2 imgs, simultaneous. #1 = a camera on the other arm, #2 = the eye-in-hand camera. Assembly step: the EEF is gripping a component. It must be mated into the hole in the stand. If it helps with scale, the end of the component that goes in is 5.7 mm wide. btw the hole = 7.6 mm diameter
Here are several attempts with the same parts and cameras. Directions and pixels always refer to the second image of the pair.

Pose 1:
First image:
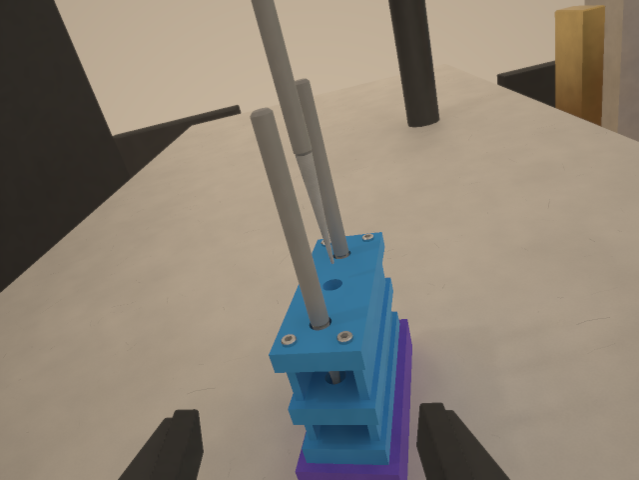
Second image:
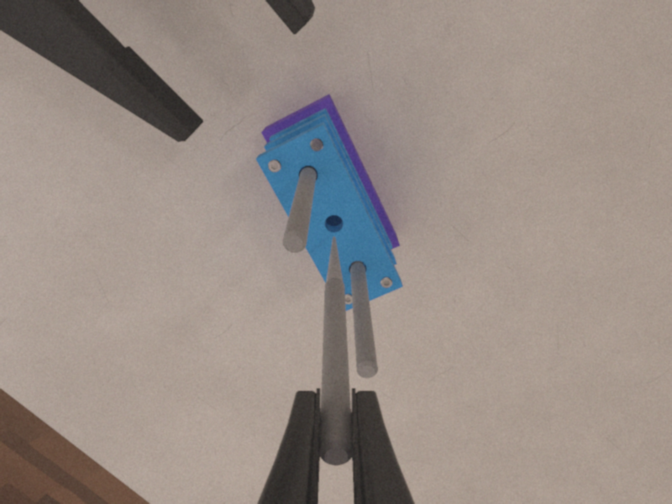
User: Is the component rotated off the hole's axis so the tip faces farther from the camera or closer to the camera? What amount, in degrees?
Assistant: 1° farther
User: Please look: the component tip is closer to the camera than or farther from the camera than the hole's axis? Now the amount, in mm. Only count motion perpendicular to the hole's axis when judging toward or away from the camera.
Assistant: 3.2 mm farther
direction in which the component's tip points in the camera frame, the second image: [-0.01, -0.39, 0.92]

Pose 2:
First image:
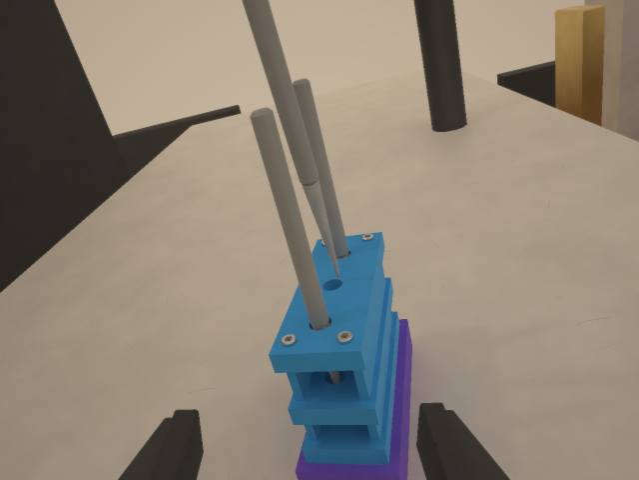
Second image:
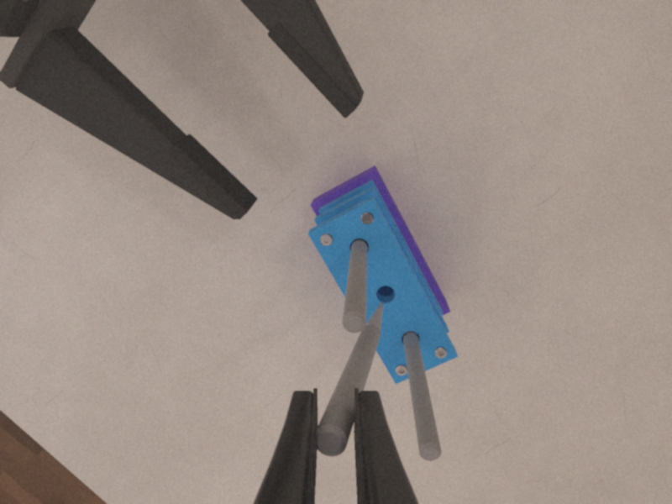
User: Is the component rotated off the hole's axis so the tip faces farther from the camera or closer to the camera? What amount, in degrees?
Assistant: 10° farther
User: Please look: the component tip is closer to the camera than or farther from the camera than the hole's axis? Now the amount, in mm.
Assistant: 2.9 mm farther
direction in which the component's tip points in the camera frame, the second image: [0.18, -0.13, 0.98]

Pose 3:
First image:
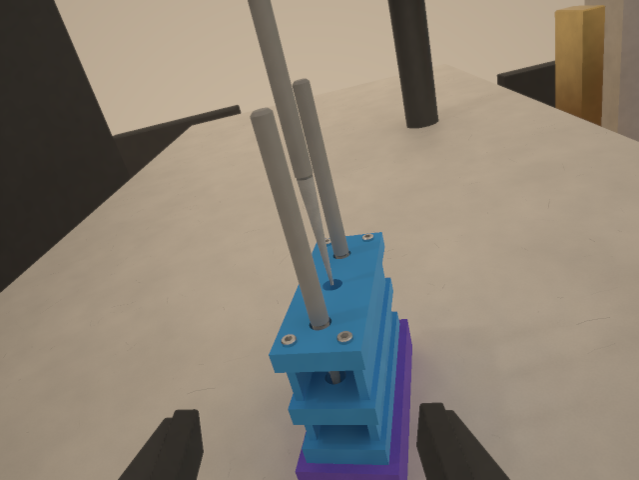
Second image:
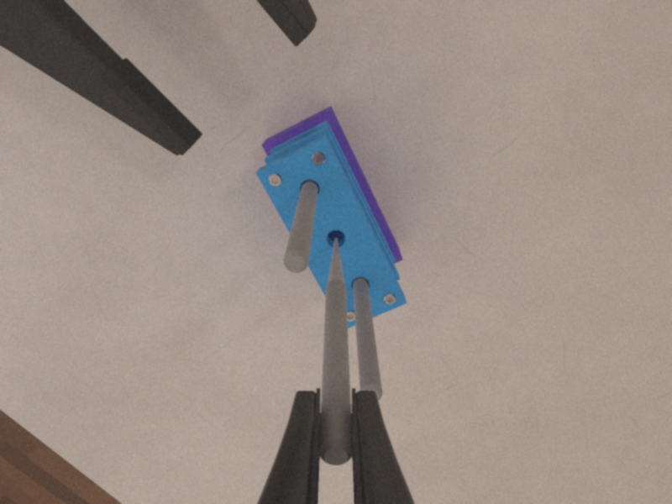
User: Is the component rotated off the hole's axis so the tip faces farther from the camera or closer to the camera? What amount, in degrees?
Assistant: 0°
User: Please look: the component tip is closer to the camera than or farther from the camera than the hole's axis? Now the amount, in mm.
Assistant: 0.0 mm
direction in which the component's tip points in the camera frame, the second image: [0.00, -0.38, 0.92]

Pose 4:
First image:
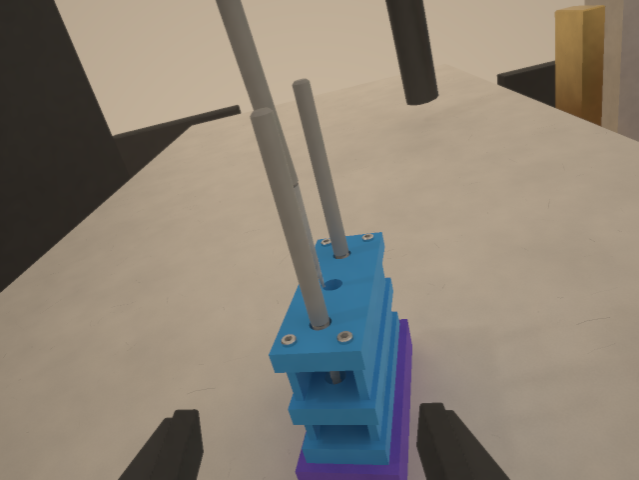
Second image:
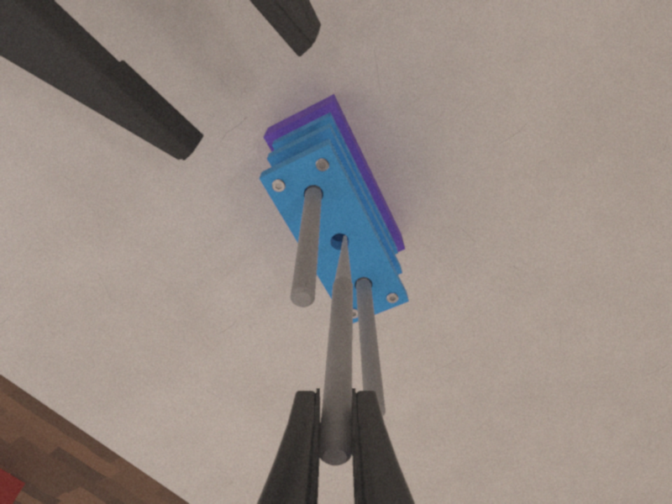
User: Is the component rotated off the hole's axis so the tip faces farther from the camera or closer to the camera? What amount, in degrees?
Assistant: 6° farther
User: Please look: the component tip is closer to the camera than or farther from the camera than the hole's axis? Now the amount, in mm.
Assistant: 2.5 mm closer
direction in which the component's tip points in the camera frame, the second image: [0.03, -0.39, 0.92]

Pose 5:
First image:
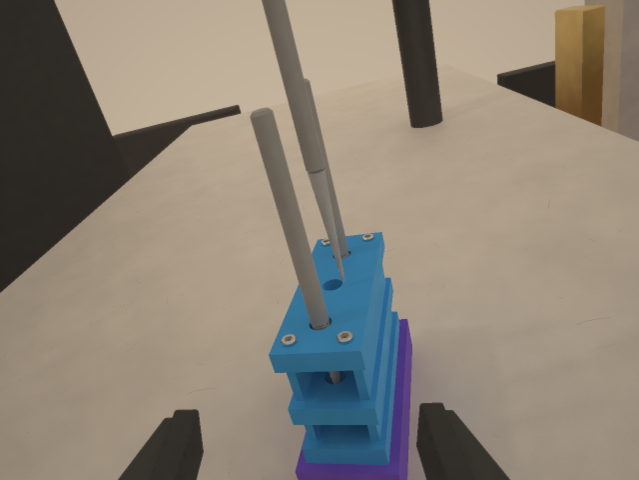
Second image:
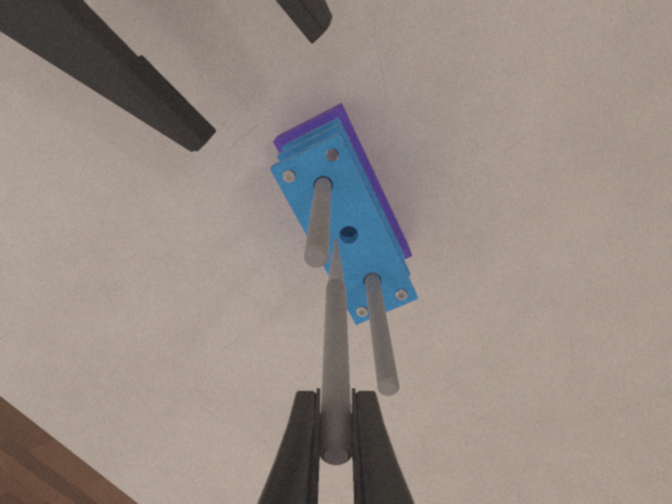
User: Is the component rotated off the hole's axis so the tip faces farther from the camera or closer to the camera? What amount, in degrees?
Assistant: 0°
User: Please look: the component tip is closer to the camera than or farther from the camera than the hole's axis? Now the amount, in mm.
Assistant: 0.8 mm farther
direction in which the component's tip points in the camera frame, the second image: [0.00, -0.38, 0.92]

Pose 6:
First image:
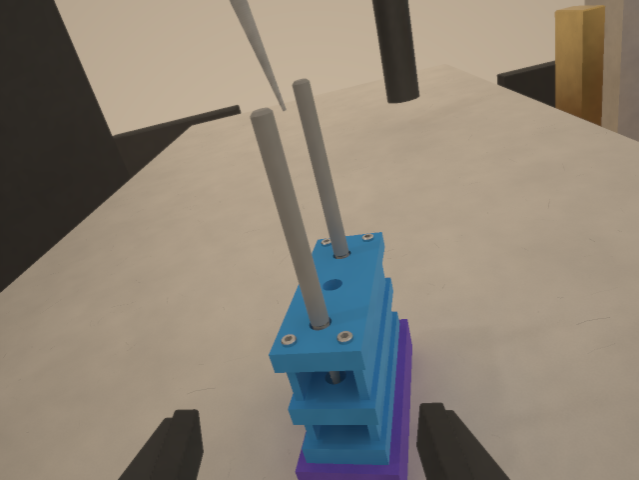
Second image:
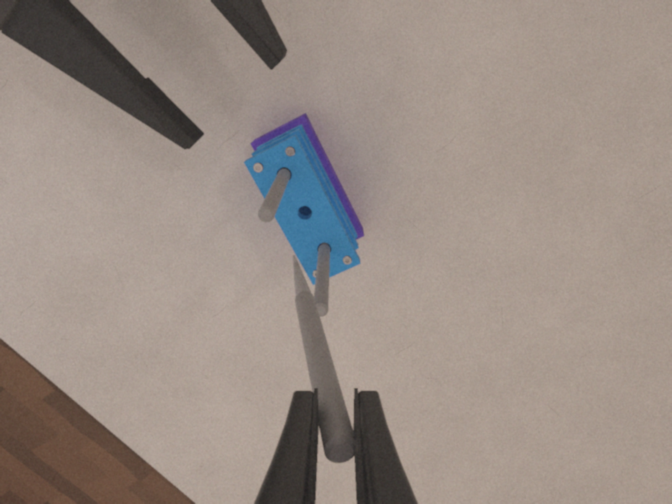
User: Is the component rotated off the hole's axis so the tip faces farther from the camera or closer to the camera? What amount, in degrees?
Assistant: 5° farther
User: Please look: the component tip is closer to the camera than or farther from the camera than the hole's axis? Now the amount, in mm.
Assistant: 1.5 mm closer
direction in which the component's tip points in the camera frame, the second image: [-0.16, -0.31, 0.94]
